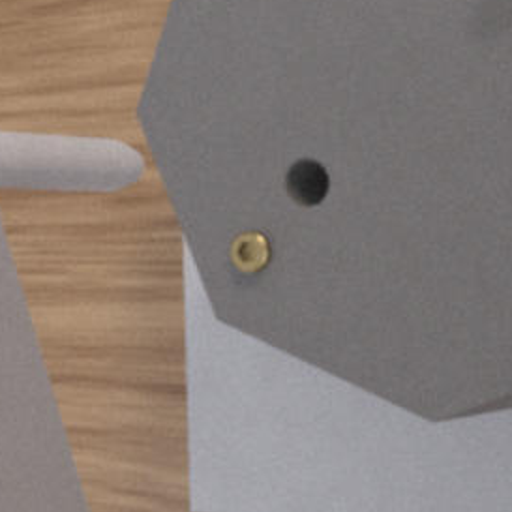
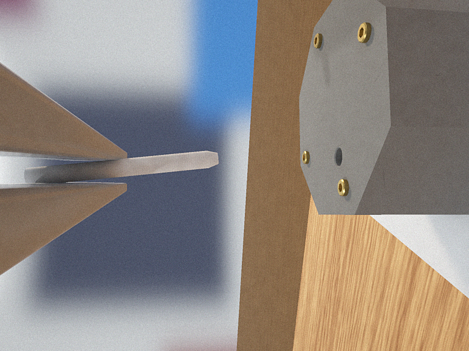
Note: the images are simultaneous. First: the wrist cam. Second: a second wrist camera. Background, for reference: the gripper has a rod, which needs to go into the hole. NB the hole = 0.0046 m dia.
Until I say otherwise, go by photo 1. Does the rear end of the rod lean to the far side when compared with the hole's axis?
Yes
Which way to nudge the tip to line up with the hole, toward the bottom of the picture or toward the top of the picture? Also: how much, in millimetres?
0.4 mm up
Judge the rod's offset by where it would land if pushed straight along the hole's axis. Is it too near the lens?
No
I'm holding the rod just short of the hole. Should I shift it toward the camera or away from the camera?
I should shift it toward the camera.
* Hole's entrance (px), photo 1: [306, 183]
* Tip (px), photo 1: [130, 166]
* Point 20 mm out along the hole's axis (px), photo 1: [204, 170]
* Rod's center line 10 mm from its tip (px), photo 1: [49, 162]
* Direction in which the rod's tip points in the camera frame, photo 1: [0.71, 0.07, 0.70]
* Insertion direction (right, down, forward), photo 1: [0.63, 0.11, 0.77]
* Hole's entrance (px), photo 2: [338, 157]
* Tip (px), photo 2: [217, 158]
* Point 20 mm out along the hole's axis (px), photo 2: [261, 155]
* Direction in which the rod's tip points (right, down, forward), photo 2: [0.99, -0.10, 0.12]
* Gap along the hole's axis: 30.7 mm
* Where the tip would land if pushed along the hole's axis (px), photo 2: [338, 160]
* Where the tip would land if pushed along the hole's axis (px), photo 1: [298, 186]
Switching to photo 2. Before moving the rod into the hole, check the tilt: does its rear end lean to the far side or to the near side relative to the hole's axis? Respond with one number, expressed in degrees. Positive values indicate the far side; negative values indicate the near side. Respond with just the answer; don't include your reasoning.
0
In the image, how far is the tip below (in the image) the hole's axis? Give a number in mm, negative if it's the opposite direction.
+0.8
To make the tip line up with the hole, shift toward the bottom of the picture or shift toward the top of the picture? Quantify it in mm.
0.8 mm up
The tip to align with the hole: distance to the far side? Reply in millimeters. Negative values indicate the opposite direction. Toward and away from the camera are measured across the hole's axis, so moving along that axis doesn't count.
+0.1
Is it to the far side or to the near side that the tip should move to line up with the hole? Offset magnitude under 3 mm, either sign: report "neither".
neither
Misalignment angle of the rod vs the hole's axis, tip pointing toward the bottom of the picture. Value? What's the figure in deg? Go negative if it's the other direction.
-7
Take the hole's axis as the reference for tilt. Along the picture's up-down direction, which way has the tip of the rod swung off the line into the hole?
Upward
